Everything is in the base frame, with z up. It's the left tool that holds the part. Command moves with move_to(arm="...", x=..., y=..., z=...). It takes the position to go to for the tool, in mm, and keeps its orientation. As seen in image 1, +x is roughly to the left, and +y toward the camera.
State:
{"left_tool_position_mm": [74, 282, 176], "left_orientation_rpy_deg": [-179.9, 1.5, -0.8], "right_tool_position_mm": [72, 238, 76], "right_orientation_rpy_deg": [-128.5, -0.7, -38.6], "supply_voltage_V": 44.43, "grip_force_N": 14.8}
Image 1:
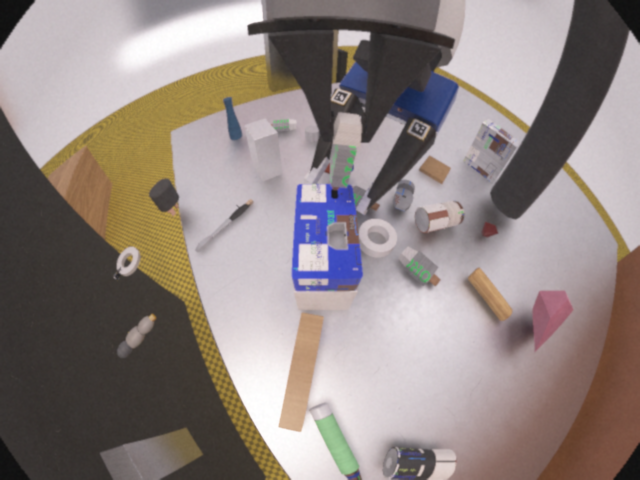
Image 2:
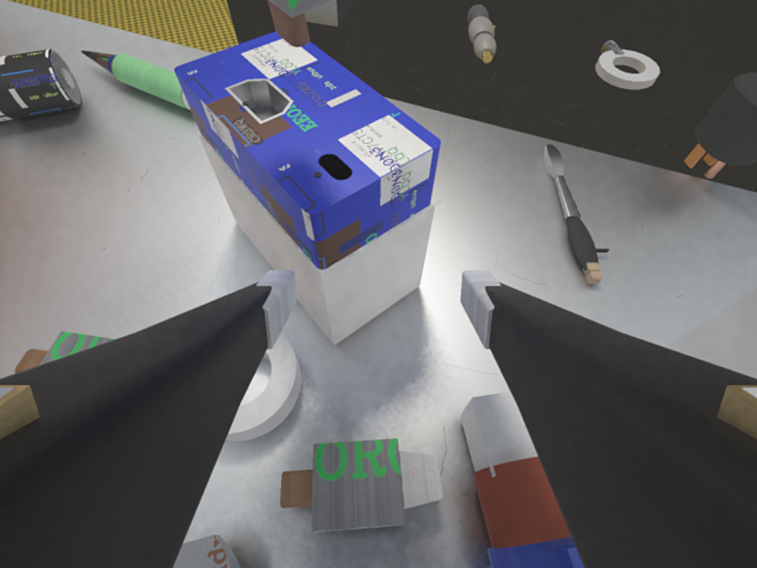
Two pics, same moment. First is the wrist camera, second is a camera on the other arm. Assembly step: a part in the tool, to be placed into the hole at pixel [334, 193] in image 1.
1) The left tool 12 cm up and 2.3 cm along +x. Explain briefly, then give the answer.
Now at [74, 282, 176]
Move by [23, 0, 120]
x: 74 + 23 = 97
y: 282 + 0 = 282
z: 176 + 120 = 296
Final answer: move_to(arm="left", x=97, y=282, z=296)
